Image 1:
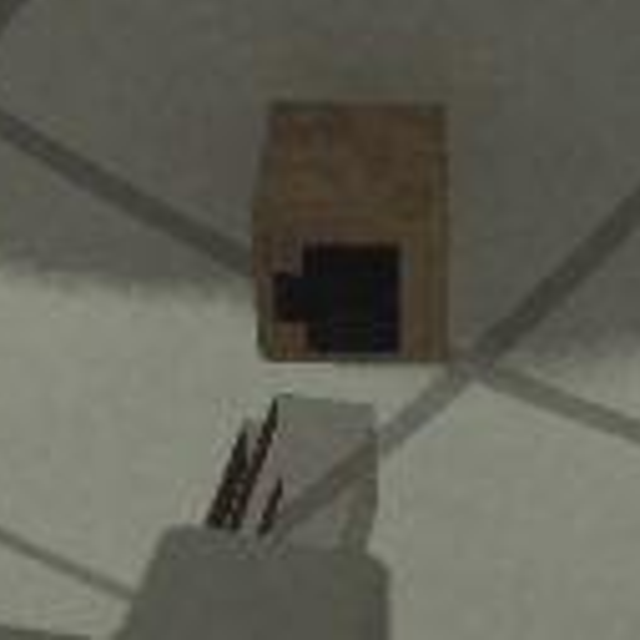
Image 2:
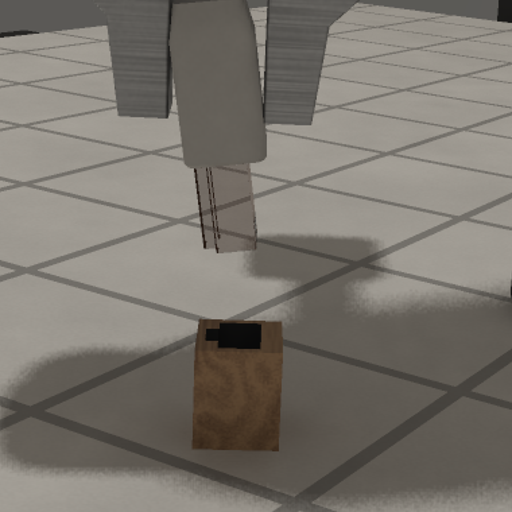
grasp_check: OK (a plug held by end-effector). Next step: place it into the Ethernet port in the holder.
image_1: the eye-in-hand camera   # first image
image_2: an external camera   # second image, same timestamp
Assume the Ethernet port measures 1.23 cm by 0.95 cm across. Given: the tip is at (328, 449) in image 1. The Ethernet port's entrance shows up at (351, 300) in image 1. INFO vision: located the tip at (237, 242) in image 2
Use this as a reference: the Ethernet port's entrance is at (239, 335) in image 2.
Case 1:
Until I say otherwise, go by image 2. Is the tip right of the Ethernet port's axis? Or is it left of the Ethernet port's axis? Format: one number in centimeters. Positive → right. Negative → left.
-0.10
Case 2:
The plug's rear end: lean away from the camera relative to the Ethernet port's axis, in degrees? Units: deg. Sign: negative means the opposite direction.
+1
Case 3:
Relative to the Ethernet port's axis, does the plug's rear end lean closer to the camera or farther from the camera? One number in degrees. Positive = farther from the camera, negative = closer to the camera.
+1
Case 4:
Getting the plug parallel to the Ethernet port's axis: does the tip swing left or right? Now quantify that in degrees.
8° left
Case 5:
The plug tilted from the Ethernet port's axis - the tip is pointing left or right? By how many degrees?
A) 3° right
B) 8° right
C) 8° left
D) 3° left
B
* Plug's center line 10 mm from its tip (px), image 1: (297, 551)
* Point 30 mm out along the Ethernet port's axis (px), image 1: (334, 592)
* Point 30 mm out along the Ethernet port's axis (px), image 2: (246, 165)
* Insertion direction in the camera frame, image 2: [-0.06, 0.96, 0.28]
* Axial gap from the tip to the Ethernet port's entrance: 1.67 cm
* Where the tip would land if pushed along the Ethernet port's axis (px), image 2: (234, 335)
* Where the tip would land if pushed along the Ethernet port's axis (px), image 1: (338, 300)
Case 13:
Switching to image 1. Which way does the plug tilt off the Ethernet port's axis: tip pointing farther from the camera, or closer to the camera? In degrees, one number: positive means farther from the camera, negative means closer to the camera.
0
